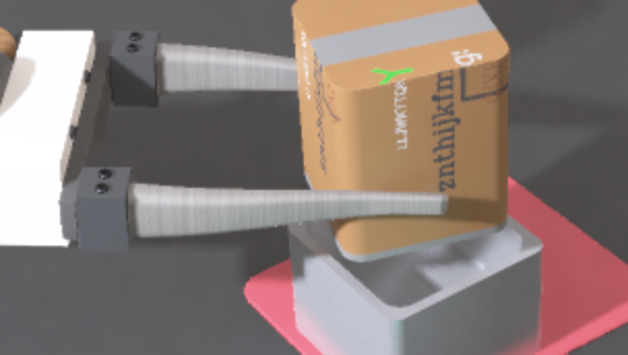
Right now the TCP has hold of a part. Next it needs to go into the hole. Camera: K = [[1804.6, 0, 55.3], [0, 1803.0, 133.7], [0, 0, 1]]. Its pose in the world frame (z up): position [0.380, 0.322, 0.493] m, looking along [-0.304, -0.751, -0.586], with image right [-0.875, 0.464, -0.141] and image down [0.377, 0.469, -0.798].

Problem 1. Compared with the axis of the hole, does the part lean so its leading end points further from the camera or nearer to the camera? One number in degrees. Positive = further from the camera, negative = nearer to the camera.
0
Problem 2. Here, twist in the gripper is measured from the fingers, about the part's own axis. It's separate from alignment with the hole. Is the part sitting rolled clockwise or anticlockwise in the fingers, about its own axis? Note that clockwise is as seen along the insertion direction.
Anticlockwise
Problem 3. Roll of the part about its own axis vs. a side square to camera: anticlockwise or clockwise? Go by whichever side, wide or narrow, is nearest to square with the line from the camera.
Anticlockwise
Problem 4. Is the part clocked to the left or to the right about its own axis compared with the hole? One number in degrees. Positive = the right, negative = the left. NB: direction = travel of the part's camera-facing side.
-19
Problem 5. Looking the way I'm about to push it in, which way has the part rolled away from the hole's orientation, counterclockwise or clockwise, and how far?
Clockwise, 19°.
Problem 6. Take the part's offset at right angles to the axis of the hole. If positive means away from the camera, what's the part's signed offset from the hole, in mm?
-2 mm
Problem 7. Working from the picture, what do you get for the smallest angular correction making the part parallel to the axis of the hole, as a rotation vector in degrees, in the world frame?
[0, 0, 0]
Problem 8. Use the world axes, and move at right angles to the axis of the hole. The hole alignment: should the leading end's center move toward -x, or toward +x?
-x
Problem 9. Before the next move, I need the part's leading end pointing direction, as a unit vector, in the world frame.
[0.00, 0.00, -1.00]
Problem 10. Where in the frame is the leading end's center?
(403, 196)
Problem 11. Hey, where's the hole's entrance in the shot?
(412, 235)
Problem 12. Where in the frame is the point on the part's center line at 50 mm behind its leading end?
(399, 79)
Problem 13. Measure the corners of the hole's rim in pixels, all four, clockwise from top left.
(297, 225), (428, 163), (532, 244), (395, 313)
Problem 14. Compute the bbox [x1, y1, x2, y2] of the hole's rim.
[297, 163, 532, 313]
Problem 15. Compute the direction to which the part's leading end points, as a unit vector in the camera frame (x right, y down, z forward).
[0.14, 0.80, 0.59]
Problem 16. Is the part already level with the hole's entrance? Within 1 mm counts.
No
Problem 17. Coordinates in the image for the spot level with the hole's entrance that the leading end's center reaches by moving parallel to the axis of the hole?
(404, 239)
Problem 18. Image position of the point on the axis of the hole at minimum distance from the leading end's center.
(411, 192)
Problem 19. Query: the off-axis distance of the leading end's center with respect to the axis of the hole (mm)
3 mm
